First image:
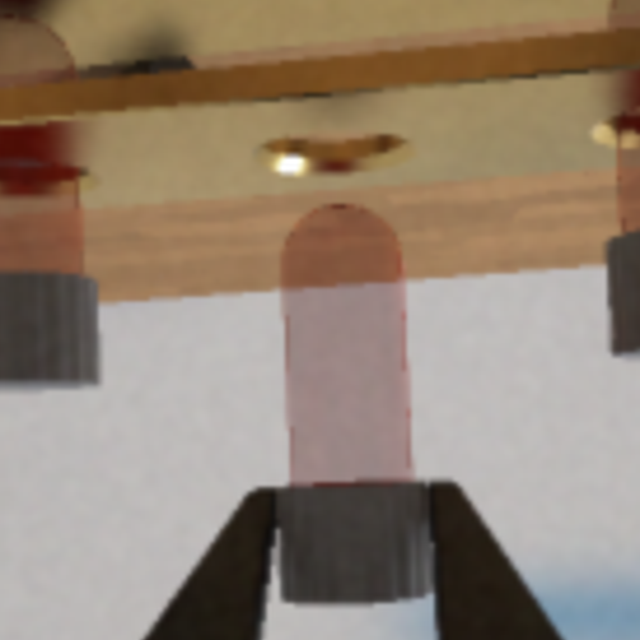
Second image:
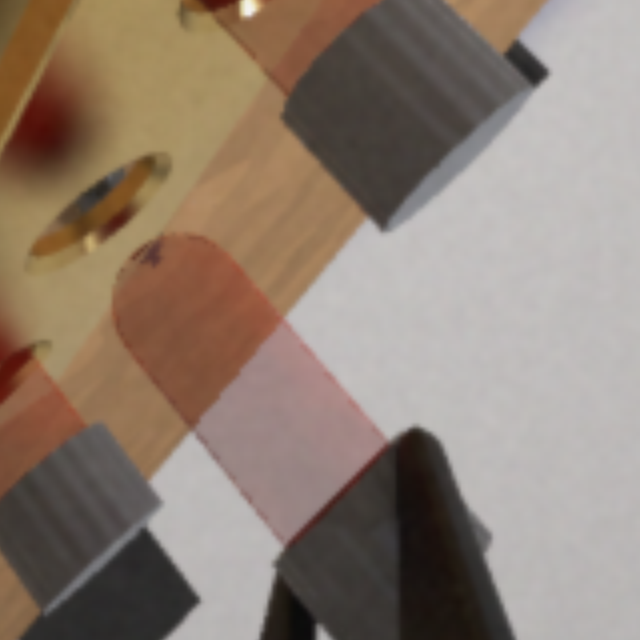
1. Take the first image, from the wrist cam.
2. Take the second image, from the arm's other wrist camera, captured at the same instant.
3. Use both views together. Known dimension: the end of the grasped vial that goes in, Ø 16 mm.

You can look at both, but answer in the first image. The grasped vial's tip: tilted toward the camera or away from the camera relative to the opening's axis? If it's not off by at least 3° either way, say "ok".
ok

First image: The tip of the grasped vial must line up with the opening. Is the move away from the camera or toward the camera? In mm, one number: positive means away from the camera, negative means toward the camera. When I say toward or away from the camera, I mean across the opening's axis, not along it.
-0.5

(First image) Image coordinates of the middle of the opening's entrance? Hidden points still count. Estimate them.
(335, 154)

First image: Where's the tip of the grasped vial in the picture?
(339, 205)

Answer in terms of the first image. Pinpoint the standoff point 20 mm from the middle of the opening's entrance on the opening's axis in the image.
(341, 304)

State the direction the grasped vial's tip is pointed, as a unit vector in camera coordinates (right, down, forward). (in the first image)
[-0.05, -1.00, 0.05]

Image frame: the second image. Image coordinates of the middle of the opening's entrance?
(101, 213)

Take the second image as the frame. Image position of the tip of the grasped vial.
(138, 251)

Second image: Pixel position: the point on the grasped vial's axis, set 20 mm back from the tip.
(243, 378)

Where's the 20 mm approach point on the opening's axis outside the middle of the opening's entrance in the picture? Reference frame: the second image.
(202, 338)

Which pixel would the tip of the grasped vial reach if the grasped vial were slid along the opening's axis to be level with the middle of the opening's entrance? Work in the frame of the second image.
(105, 211)

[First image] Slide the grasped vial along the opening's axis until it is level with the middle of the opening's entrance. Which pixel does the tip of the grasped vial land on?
(337, 155)

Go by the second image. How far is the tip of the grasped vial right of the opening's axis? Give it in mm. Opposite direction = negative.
0.6

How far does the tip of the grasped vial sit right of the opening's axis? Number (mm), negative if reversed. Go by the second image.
0.6
